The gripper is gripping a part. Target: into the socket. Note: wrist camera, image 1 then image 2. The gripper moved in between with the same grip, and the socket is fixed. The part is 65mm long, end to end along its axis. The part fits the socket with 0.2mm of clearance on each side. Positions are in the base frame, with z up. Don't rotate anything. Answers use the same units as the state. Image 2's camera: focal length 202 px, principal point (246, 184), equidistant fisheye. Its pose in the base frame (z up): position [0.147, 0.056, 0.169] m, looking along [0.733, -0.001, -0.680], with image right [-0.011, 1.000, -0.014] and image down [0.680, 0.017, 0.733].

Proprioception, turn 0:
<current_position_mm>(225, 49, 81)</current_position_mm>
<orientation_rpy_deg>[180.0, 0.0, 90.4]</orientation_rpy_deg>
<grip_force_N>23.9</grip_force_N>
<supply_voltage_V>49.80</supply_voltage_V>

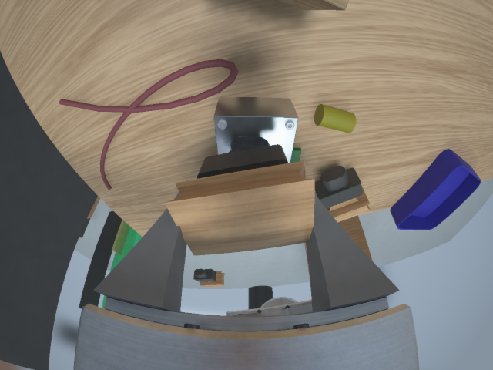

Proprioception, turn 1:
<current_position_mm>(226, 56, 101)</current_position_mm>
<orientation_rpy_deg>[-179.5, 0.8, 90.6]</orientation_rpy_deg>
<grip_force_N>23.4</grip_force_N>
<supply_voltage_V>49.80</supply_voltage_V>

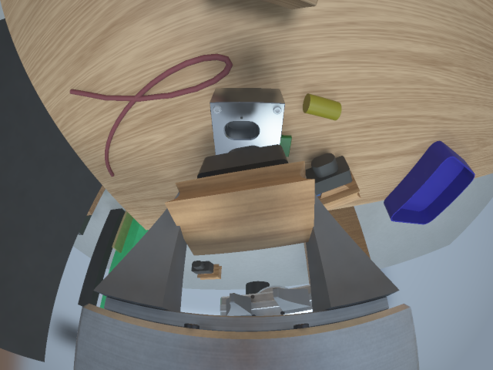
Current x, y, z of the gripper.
(226, 56, 101)

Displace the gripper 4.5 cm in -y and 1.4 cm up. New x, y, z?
(226, 11, 115)
